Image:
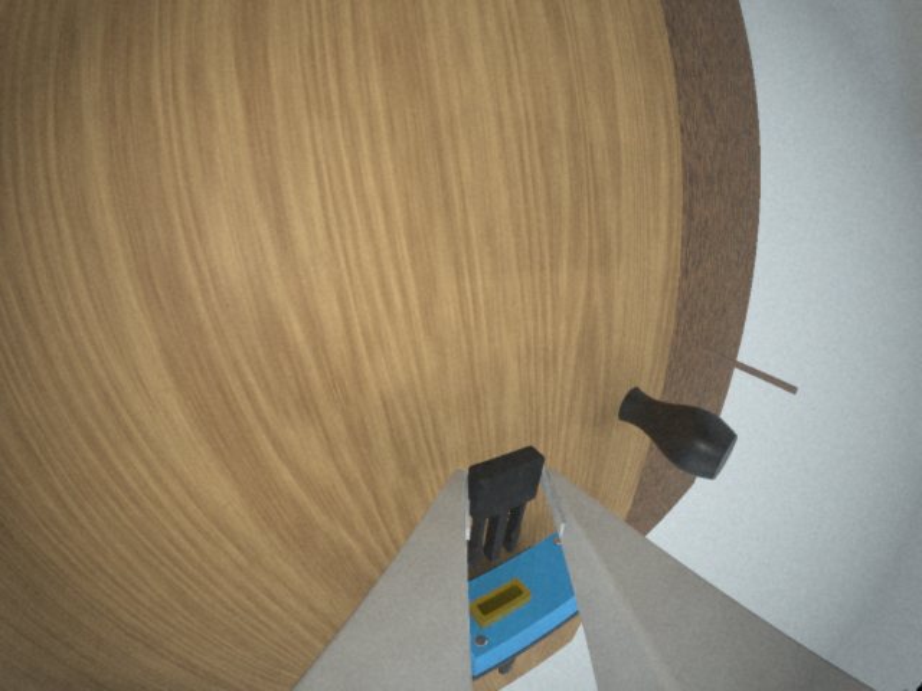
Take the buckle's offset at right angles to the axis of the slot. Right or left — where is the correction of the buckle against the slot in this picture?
Right

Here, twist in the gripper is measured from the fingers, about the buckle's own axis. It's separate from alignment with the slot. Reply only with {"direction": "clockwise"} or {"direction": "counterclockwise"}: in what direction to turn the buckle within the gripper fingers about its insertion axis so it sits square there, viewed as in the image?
{"direction": "clockwise"}

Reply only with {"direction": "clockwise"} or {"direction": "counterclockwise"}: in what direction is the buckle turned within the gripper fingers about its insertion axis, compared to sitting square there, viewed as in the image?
{"direction": "counterclockwise"}

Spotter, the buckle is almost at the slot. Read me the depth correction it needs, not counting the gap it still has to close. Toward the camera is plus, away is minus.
+5 mm

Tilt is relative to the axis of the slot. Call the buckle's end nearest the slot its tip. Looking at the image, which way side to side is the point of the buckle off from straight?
Left

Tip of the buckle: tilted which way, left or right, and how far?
3° to the left

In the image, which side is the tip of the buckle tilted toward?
Left

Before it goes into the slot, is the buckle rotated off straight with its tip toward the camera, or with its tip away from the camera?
It's rotated with its tip toward the camera.

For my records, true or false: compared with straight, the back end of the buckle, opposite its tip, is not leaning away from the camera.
False

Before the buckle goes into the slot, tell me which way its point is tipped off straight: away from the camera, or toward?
Toward
